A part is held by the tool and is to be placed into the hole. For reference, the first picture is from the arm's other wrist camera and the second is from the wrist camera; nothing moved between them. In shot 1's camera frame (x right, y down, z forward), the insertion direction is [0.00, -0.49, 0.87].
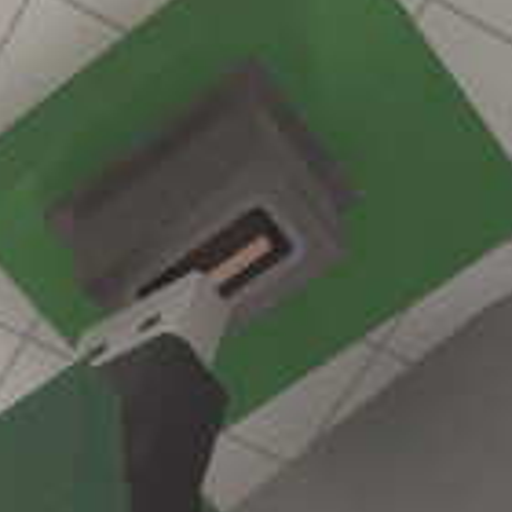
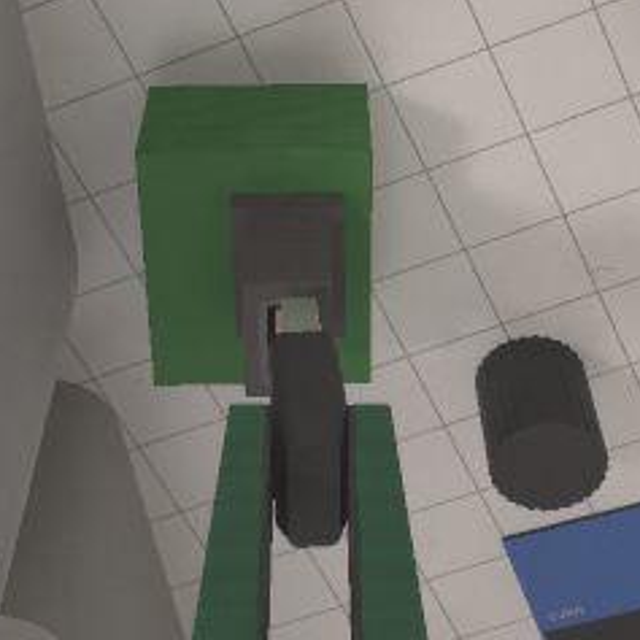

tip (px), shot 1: (156, 320)
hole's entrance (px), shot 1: (214, 271)
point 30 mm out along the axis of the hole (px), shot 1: (250, 454)
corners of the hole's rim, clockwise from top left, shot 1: (133, 292), (258, 203), (295, 249), (171, 336)
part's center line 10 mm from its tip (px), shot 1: (127, 389)
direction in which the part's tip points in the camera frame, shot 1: [0.26, -0.58, 0.77]
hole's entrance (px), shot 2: (287, 343)
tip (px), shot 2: (298, 342)
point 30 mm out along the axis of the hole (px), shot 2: (283, 548)
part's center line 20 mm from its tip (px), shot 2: (307, 433)
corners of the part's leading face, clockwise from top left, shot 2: (280, 298), (315, 296), (316, 387), (281, 388)
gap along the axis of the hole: 5.3 mm
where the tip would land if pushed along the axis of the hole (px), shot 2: (299, 312)
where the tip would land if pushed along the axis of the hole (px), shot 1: (152, 292)

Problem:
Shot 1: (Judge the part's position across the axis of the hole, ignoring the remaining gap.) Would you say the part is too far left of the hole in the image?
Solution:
Yes

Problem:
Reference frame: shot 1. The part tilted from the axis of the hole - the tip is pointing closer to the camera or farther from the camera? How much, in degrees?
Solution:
4.5° closer

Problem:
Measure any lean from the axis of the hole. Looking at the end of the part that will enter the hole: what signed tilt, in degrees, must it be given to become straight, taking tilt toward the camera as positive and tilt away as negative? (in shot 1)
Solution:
-4.5°

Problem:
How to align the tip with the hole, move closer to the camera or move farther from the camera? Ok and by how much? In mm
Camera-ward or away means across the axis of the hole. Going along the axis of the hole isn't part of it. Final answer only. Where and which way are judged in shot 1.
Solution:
1.0 mm closer

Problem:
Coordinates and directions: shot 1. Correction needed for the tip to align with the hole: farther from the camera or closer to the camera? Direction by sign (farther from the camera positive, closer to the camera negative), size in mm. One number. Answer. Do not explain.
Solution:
-1.0

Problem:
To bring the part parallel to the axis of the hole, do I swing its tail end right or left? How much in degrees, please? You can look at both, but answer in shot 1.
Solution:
16.0° right

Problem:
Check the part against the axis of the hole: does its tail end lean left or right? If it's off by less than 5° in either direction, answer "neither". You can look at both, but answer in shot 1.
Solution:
left

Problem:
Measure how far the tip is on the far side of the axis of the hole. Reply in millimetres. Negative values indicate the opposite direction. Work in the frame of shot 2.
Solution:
-5.2
